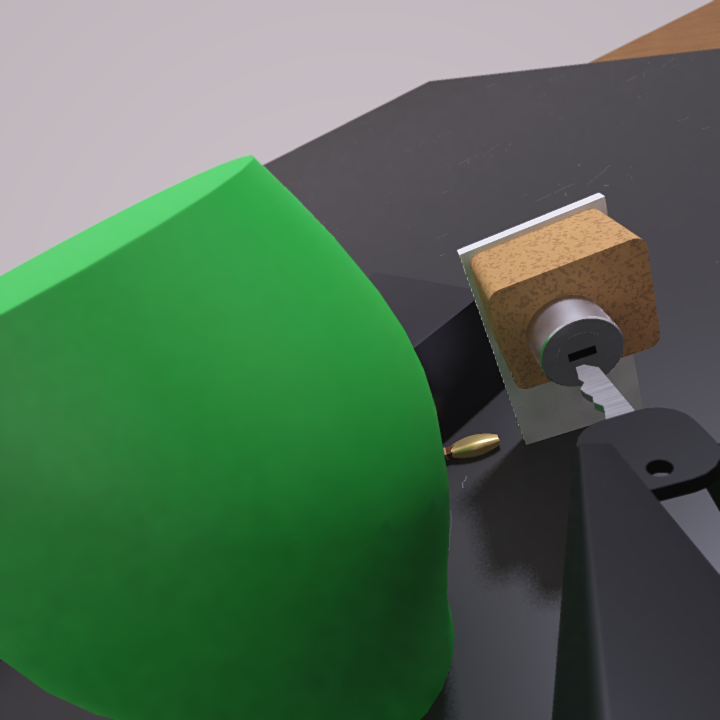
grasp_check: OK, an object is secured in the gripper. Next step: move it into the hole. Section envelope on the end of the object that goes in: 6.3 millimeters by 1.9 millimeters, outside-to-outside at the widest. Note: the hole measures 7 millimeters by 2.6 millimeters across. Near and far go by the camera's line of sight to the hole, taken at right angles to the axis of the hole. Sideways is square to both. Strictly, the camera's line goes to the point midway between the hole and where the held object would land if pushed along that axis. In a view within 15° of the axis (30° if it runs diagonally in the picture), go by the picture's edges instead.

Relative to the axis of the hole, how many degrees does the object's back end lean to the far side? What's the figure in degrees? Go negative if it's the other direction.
-6.5
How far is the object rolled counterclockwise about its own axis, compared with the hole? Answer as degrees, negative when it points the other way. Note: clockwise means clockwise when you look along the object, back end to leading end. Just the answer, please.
-0.7
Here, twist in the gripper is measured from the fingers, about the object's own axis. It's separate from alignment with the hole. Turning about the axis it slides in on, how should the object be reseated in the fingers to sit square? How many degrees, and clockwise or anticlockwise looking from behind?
23.5 degrees clockwise
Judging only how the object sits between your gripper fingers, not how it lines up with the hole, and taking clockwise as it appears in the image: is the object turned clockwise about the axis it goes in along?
No
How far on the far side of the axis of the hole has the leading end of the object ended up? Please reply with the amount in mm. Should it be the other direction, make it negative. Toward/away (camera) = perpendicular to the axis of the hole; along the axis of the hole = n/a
-5.0
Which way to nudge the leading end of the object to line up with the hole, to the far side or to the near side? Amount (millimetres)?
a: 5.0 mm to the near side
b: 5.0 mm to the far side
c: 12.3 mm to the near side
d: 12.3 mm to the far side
b
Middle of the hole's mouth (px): (582, 353)
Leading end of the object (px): (580, 369)
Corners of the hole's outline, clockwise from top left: (567, 354), (595, 344), (597, 352), (569, 362)
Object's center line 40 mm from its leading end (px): (666, 482)
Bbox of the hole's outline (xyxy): [567, 344, 597, 362]
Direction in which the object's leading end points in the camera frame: [0.05, -0.43, 0.90]
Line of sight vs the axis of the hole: 38.4 degrees
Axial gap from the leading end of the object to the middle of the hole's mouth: 10.9 mm
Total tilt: 6.7 degrees
